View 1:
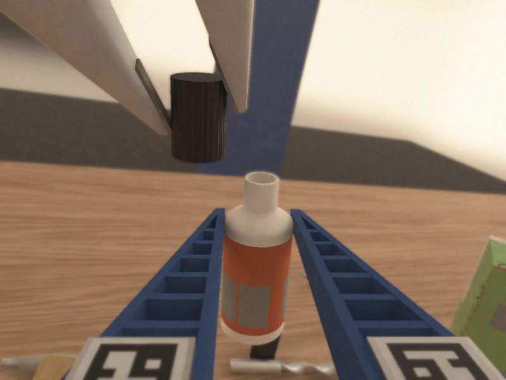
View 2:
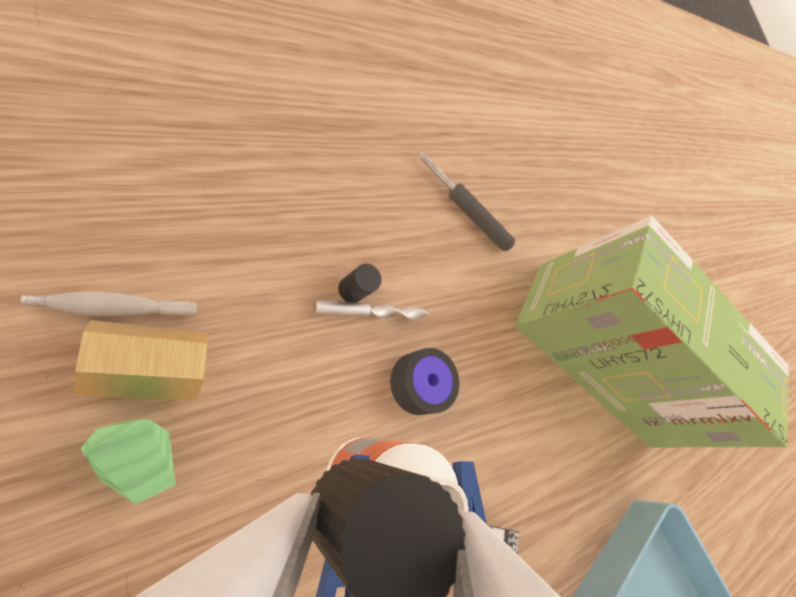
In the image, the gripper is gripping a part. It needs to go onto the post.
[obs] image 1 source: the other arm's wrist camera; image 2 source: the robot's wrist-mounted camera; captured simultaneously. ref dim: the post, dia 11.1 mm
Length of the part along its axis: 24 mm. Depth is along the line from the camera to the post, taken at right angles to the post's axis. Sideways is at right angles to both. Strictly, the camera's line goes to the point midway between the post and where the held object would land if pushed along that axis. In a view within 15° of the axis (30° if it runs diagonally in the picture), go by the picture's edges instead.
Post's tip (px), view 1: (261, 177)
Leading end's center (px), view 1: (198, 154)
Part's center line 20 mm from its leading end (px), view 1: (199, 89)
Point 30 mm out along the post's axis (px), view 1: (268, 82)
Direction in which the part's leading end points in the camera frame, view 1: [-0.05, 0.91, 0.40]
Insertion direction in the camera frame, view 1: [-0.05, 0.91, 0.40]
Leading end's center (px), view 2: (355, 509)
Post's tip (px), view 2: (443, 509)
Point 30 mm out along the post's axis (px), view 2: (539, 549)
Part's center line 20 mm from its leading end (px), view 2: (395, 536)
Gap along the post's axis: 6.8 mm
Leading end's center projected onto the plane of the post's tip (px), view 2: (345, 502)
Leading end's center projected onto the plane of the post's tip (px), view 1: (198, 174)
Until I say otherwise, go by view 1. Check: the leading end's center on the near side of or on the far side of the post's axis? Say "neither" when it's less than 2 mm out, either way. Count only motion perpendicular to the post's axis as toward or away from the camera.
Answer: neither
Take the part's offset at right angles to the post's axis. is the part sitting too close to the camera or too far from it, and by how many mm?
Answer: too far from the camera, 0.9 mm
